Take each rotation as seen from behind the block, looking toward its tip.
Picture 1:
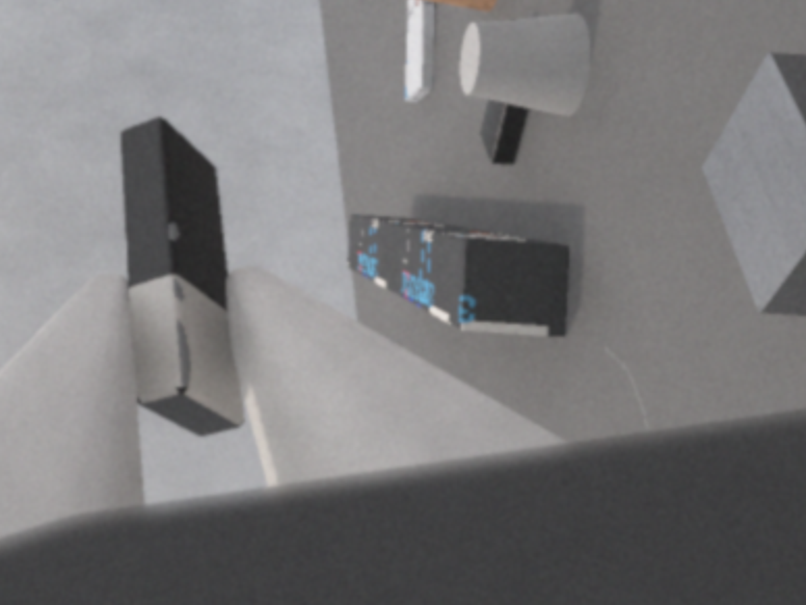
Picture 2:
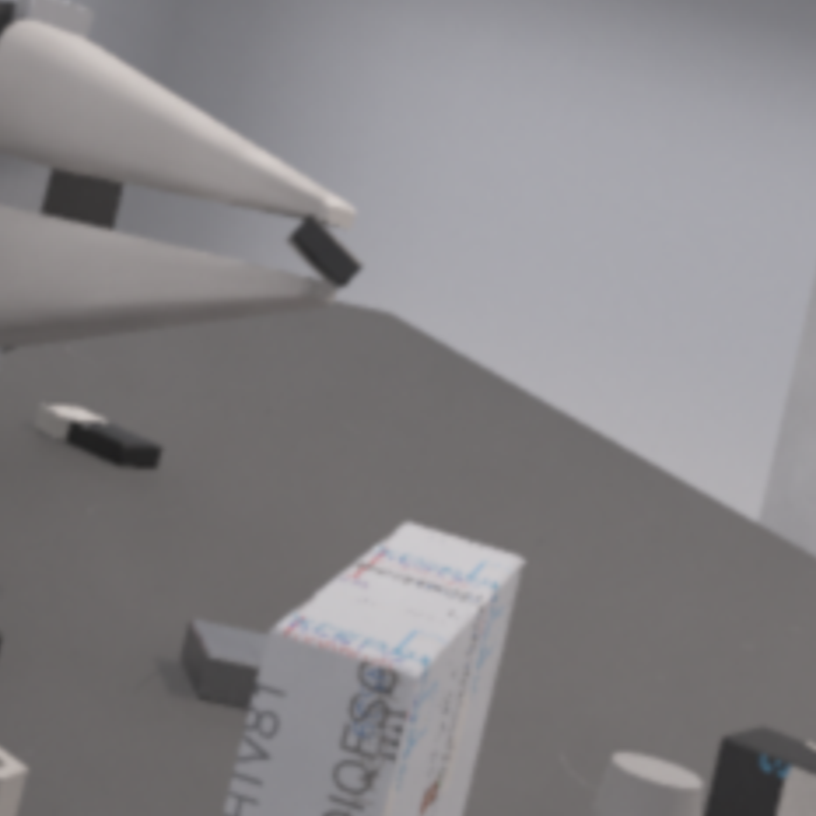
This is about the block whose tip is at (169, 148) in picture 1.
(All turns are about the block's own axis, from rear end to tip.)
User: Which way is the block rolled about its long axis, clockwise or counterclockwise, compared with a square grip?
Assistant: counterclockwise
